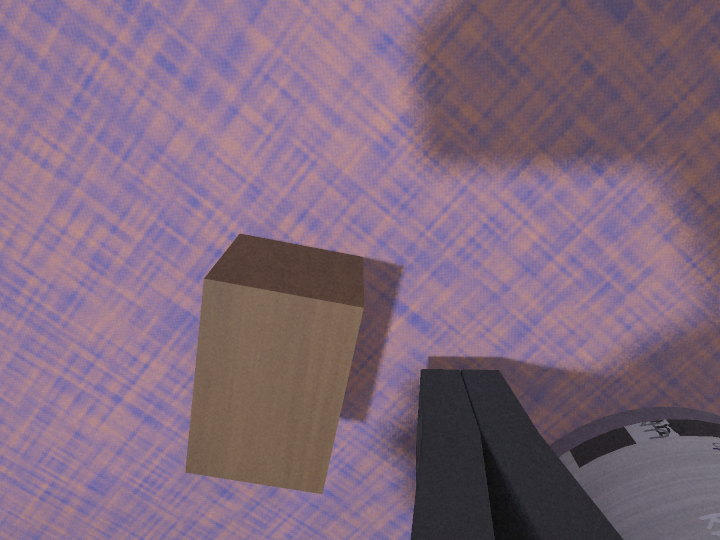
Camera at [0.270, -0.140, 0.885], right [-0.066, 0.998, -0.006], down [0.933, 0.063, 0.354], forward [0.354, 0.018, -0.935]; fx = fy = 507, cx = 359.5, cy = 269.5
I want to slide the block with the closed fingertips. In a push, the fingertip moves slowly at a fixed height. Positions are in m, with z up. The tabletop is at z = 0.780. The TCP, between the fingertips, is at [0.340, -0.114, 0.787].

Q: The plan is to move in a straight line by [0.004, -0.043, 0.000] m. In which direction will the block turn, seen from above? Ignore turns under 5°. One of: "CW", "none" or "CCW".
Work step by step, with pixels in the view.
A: The push goes from [456, 409] to [270, 414].
In the view, it goes mostly left.
The center of mass is at [279, 358]. Projected to the push's height, it's at [283, 343].
The push's line passes below the center of mass.
Pushing left, below the center of mass, turns it clockwise.
Answer: CW

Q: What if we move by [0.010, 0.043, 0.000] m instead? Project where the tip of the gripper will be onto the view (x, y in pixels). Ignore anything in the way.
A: [630, 453]
